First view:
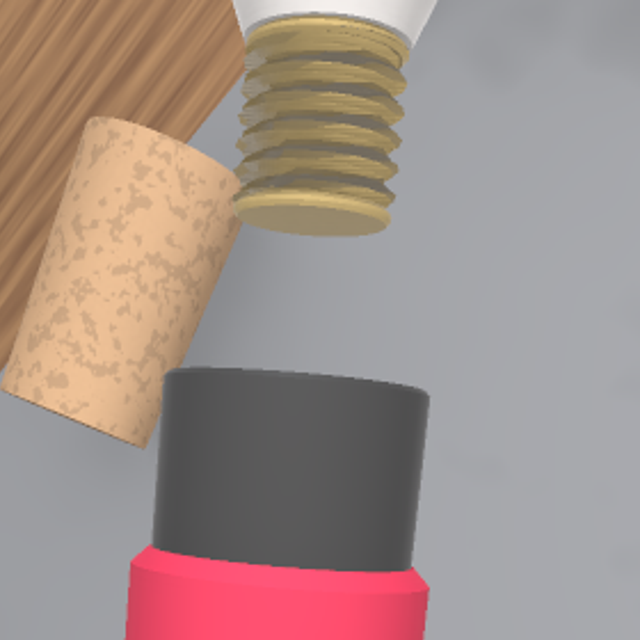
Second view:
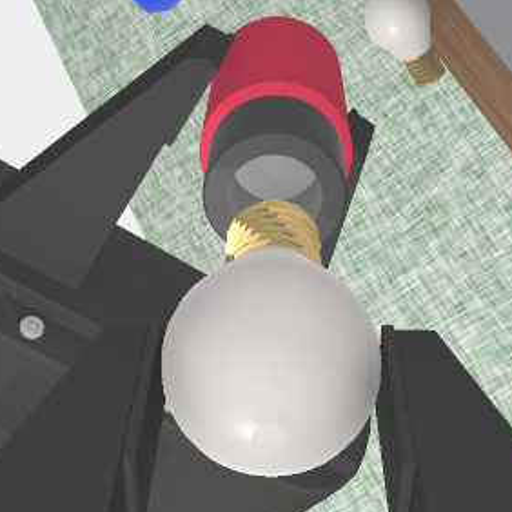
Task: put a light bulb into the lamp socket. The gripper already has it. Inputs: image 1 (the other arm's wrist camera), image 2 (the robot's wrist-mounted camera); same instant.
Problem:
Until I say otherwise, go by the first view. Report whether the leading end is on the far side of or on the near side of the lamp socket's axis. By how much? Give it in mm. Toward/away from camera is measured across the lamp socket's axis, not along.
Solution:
0.0 mm

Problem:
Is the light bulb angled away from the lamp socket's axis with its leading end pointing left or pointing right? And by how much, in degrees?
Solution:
0.0°

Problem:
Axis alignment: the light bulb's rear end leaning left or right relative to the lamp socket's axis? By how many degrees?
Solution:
0.0°
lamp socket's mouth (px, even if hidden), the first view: (296, 381)
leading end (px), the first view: (311, 221)
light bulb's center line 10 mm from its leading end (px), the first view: (324, 74)
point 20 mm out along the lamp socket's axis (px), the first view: (322, 94)
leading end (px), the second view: (273, 239)
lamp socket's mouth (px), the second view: (274, 198)
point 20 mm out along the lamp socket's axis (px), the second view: (272, 275)
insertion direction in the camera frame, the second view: [0.03, -0.51, 0.86]
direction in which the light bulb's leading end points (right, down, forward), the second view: [0.03, -0.51, 0.86]
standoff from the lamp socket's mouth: 11.4 mm
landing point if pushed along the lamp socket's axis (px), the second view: (274, 198)
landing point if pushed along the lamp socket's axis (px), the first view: (296, 381)
